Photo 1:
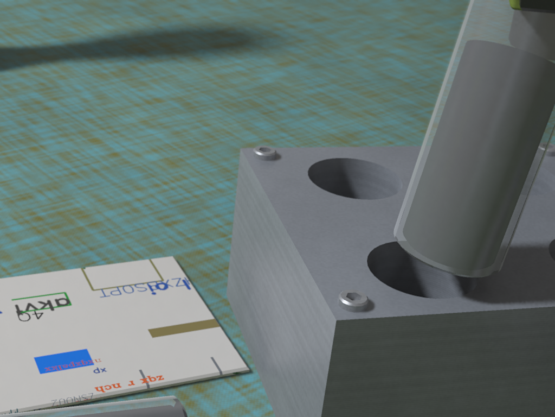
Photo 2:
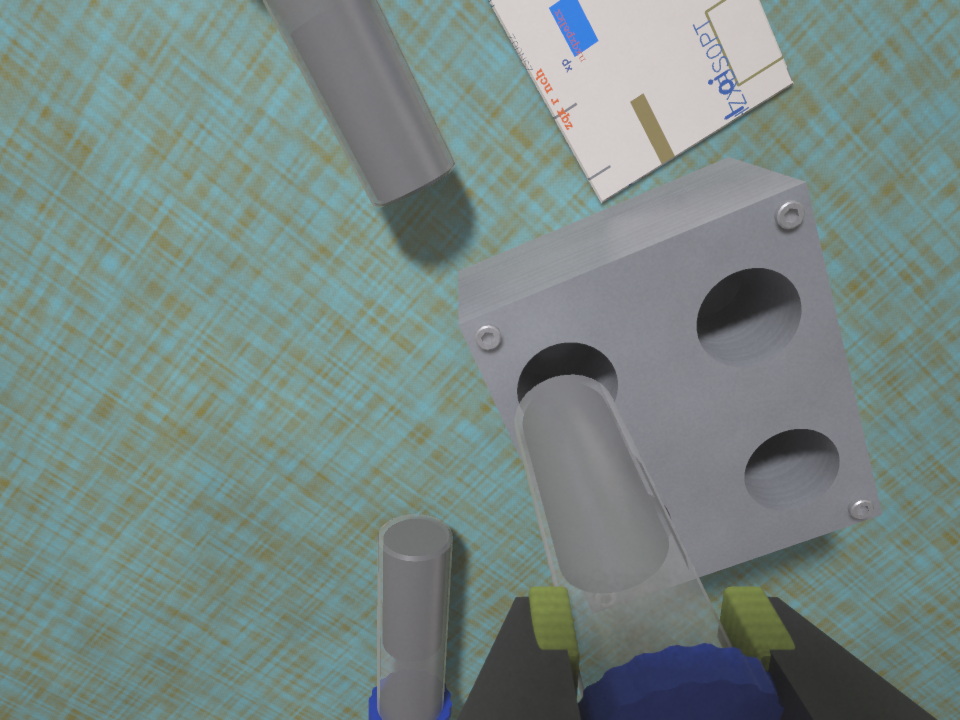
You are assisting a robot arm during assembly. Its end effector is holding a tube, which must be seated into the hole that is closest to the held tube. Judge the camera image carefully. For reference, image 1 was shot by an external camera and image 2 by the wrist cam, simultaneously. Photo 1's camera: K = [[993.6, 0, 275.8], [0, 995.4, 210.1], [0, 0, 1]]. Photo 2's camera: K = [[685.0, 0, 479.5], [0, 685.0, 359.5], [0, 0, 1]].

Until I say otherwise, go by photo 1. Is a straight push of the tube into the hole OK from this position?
No. Tilt the tube's back end 7.3° left and 5.1° toward the camera, pivoting on its tip. Shift the tube 4.4 mm left and 1.1 mm away from the camera. Then guide it straight in.
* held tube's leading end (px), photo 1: (446,251)
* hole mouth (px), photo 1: (422,268)
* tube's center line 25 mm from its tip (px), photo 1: (482,150)
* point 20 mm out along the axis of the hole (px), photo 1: (438,190)
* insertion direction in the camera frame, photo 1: [-0.10, 0.89, 0.45]
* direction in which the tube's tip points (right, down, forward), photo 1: [-0.25, 0.89, 0.39]
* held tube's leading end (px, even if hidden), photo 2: (564,415)
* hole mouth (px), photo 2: (567,389)
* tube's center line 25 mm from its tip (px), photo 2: (588,482)
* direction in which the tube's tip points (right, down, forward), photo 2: [-0.10, -0.51, 0.85]
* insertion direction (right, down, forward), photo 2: [-0.03, -0.39, 0.92]
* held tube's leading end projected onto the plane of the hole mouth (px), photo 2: (560,404)
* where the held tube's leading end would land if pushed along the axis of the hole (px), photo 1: (441,274)
